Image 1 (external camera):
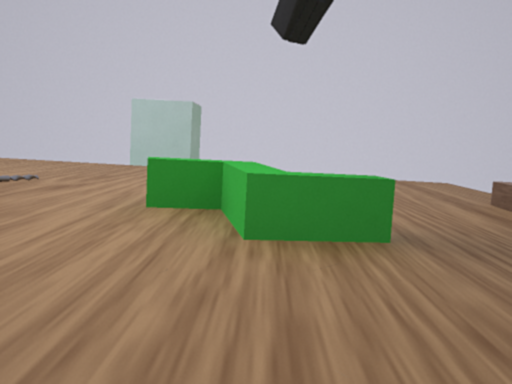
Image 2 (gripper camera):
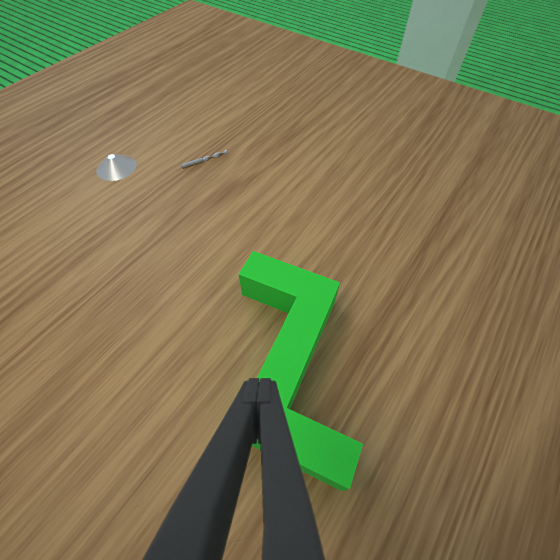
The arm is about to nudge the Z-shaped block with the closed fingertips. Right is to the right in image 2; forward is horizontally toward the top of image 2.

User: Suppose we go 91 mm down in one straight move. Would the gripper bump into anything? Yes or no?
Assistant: Yes
